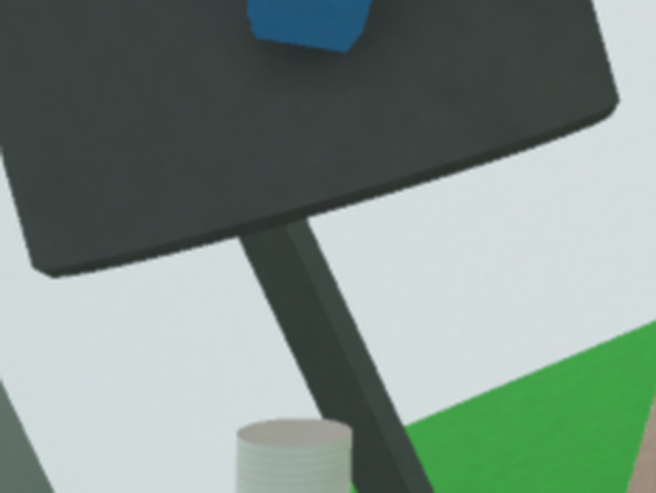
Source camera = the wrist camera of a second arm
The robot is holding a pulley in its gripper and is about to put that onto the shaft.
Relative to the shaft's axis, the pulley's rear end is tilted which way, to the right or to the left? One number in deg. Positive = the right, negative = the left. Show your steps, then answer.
Leading end at x=339, y=190
10 mm back along its center line: x=299, y=49
If it were straight, that would be at x=343, y=44
The difference has a component of 43.7 px to the left
At about 14.93 px/mm, that's 43.7 / 14.93 = 2.9 mm
Its rear end leans asin(2.9 / 10) = 17° that way, so its leading end points to the right
=> -17
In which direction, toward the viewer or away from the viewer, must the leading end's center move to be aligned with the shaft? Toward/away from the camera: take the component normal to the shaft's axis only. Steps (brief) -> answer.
Leading end at x=339, y=190, shaft at x=294, y=431
Gap along the axis ≈ 15.8 mm
Pushed straight on, it lands at x=331, y=421
Its miss has a component of 9.9 px away from the viewer
Scale that way ≈ 3.74 px/mm
Offset = 9.9 / 3.74 = 2.6 mm
=> Toward
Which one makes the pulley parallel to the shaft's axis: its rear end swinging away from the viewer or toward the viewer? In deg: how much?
Toward, 4°
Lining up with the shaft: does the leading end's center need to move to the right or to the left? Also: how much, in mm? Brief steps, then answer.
Leading end at x=339, y=190, shaft at x=294, y=431
Gap along the axis ≈ 15.8 mm
Pushed straight on, it lands at x=331, y=421
Its miss has a component of 37.1 px to the right
Scale that way ≈ 15.09 px/mm
Offset = 37.1 / 15.09 = 2.5 mm
=> Left, 2.5 mm
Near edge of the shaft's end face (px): x=293, y=446
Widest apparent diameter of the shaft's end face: 115 px
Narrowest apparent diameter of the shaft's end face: 29 px
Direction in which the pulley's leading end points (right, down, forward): [0.27, 0.96, 0.01]
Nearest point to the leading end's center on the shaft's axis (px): x=301, y=195
